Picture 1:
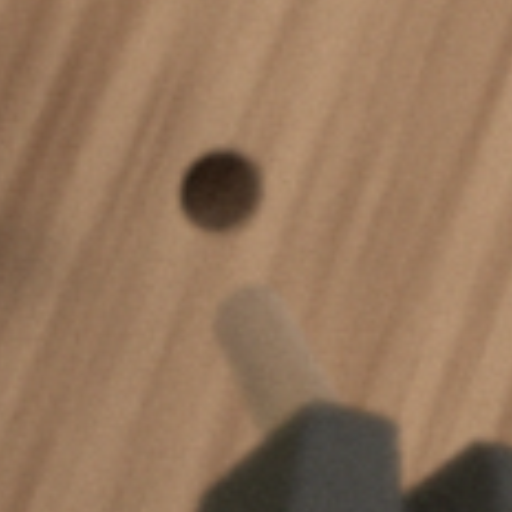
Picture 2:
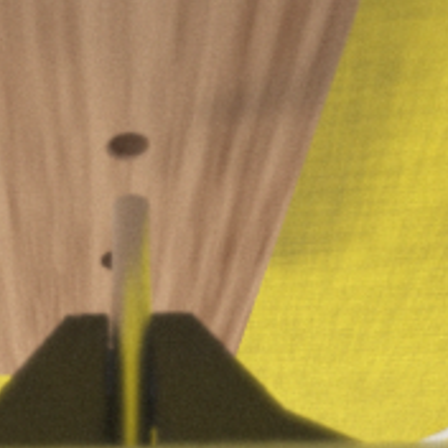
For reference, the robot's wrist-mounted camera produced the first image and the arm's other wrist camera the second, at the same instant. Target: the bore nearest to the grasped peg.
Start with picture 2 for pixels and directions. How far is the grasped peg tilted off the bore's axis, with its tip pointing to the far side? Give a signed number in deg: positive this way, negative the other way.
6.4

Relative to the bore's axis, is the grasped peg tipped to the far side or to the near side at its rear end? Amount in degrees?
near side, 6.4°

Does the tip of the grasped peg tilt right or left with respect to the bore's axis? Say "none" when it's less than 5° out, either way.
none

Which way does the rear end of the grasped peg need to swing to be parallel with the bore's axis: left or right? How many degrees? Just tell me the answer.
right, 1.1°

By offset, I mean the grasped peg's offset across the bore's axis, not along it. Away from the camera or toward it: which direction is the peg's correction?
Away from the camera.

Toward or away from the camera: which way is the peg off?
Toward the camera
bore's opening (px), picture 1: (219, 193)
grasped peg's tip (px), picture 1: (249, 321)
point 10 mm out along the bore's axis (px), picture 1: (264, 248)
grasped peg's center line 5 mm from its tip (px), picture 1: (273, 367)
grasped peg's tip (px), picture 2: (131, 206)
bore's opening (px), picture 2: (129, 147)
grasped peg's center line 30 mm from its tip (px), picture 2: (131, 424)
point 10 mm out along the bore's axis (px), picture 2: (131, 212)
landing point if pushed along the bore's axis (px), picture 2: (129, 129)
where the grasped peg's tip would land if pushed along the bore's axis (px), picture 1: (199, 250)
